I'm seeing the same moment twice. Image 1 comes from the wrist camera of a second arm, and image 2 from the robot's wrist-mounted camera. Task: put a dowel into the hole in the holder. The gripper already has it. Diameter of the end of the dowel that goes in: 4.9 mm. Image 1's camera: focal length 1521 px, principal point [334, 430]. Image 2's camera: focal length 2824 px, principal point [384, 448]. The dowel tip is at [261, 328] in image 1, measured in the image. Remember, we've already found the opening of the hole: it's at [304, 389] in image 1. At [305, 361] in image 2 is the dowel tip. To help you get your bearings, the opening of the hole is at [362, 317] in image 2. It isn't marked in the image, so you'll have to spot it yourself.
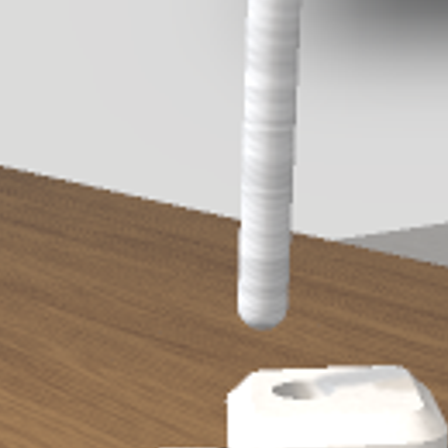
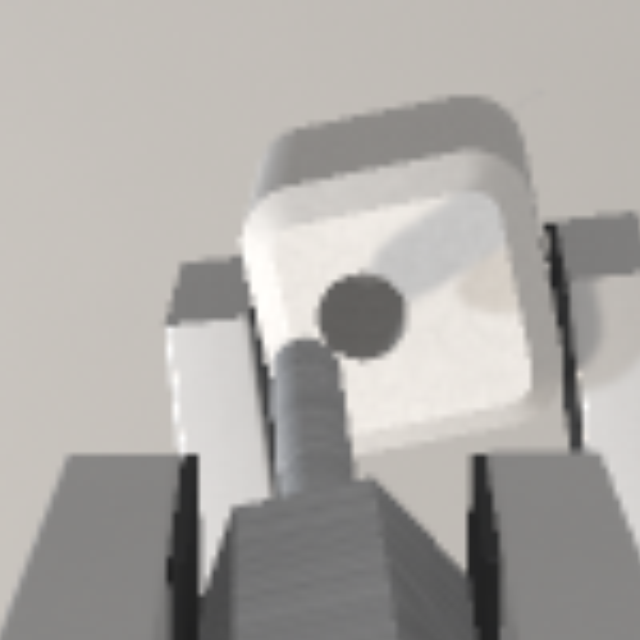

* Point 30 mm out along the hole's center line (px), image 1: [297, 84]
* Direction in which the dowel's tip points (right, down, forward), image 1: [-0.05, 0.94, 0.34]
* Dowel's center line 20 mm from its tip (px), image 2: [314, 459]
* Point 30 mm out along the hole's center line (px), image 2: [352, 451]
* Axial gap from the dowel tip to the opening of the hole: 6.6 mm
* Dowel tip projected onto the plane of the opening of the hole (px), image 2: [308, 335]
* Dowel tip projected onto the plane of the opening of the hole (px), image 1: [263, 392]
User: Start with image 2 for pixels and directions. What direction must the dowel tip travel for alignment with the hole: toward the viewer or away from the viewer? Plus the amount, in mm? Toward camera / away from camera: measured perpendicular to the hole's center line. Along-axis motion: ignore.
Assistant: 1.8 mm toward
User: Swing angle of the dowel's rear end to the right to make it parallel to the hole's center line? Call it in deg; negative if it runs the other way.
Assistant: -4
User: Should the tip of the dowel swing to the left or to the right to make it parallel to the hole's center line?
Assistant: Right
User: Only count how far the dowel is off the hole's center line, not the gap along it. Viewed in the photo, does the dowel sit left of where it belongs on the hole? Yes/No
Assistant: Yes
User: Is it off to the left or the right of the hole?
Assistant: left
